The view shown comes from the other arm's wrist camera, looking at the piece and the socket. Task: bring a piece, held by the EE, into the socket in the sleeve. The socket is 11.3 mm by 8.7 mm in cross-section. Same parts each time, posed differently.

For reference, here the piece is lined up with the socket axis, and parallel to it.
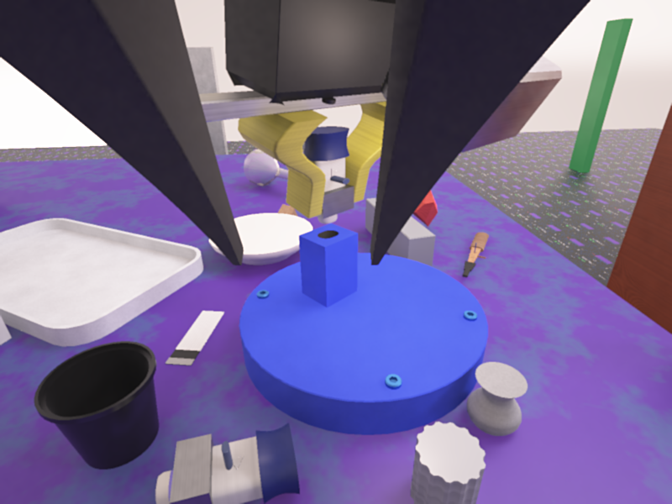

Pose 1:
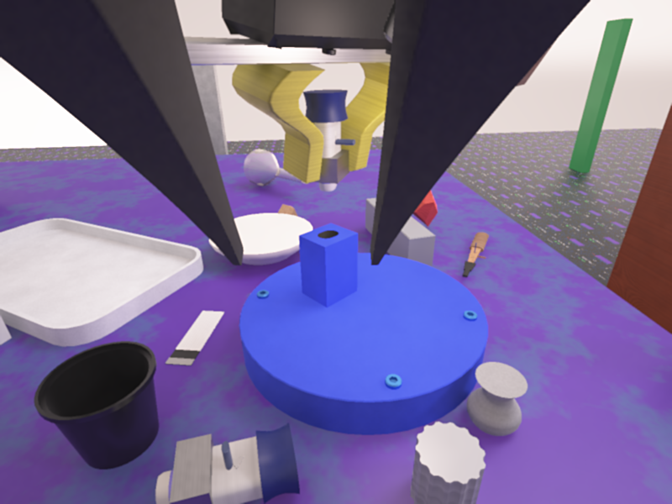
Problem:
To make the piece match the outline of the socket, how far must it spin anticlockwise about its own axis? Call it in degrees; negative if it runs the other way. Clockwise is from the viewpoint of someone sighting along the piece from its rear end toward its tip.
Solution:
-29
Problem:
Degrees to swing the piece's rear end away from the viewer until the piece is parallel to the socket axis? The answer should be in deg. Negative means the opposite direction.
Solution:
0
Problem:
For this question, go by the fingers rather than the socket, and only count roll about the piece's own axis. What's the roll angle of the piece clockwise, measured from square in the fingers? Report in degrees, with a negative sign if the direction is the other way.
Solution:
-29

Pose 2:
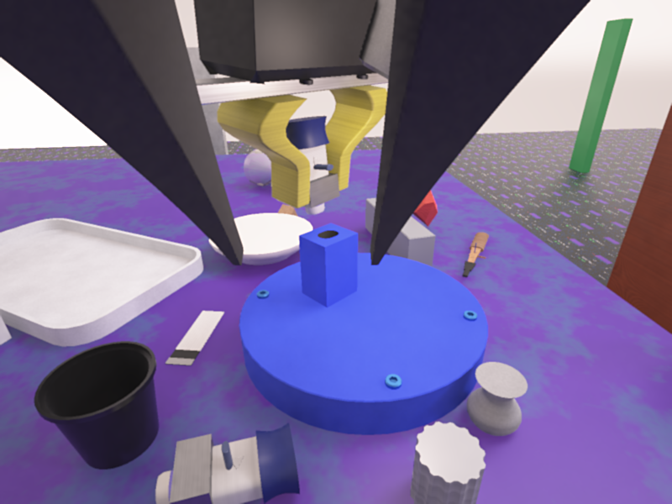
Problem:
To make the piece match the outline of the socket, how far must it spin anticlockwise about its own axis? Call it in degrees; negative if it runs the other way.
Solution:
-7
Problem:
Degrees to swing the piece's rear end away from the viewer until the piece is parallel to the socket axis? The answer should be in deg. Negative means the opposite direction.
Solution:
-3
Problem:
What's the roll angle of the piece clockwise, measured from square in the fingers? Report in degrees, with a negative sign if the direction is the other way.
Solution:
0

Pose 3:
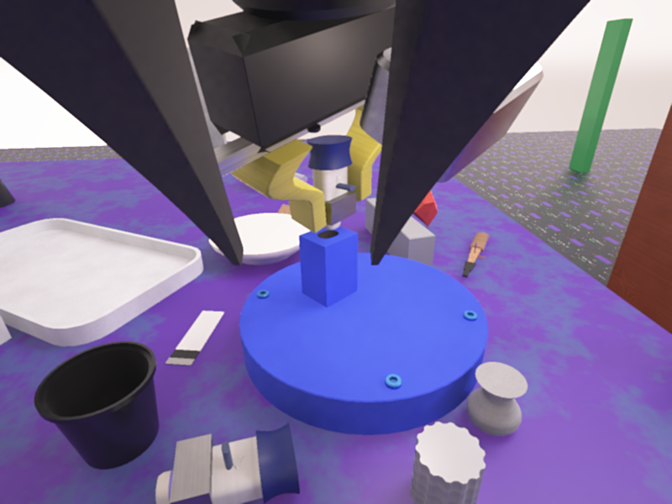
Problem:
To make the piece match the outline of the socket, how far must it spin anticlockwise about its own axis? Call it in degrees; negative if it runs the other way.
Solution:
-10
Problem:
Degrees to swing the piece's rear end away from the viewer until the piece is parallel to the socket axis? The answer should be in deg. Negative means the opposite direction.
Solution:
1
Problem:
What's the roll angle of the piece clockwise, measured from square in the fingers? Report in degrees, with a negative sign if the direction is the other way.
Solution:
-9
